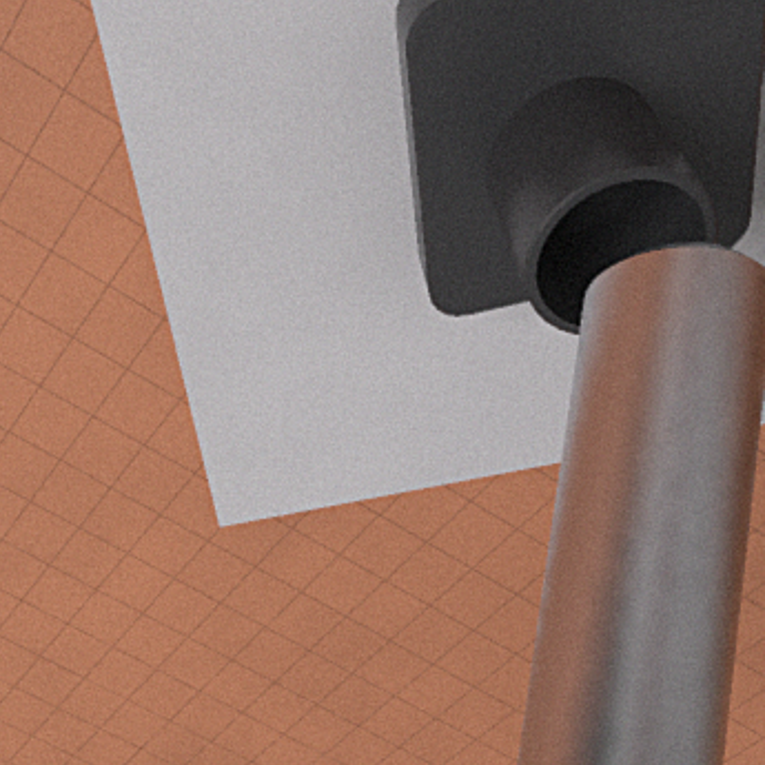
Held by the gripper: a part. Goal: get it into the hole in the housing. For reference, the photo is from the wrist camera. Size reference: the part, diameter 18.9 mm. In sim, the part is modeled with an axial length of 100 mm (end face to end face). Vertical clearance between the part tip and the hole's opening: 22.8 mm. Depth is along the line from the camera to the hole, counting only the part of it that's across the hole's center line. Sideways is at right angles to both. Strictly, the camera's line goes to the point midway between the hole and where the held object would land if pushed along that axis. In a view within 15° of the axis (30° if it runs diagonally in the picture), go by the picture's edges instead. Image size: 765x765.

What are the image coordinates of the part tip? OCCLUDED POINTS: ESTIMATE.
[678, 282]
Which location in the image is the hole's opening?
[619, 256]
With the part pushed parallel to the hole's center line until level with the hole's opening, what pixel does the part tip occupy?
[631, 198]
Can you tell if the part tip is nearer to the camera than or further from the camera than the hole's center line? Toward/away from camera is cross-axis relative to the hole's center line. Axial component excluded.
nearer
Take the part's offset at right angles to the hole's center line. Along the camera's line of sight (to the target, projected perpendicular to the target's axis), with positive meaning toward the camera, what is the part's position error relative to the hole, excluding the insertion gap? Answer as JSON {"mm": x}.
{"mm": 6.6}
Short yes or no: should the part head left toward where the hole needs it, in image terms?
Yes
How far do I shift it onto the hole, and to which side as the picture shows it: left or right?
4.1 mm to the left
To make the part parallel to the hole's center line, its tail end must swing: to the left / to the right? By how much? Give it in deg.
right, 26°
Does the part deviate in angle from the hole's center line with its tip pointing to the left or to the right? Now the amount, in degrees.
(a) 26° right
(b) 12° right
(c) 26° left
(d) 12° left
a
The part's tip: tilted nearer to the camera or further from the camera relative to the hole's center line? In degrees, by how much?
nearer, 20°
